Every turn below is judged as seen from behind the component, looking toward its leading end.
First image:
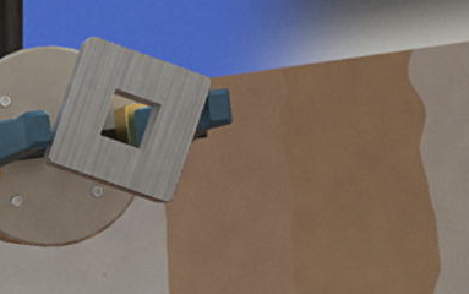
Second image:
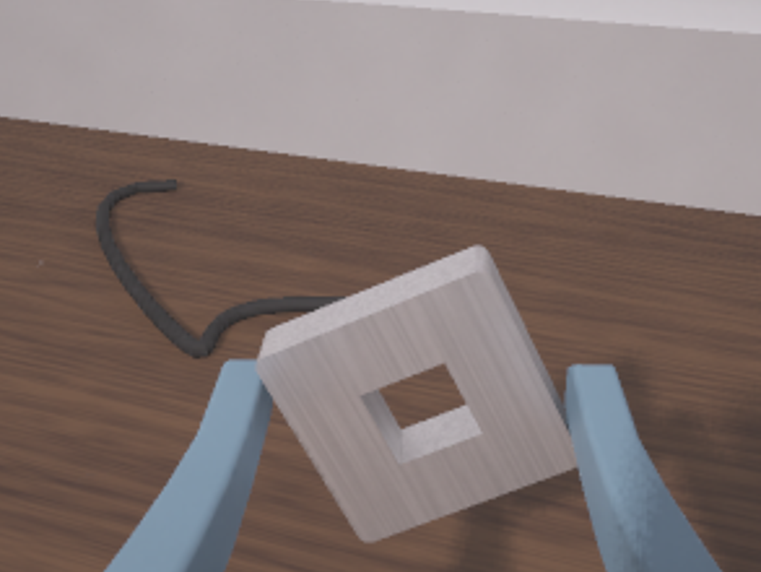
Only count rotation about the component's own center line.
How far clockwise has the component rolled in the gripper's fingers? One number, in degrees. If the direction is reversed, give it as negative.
-26
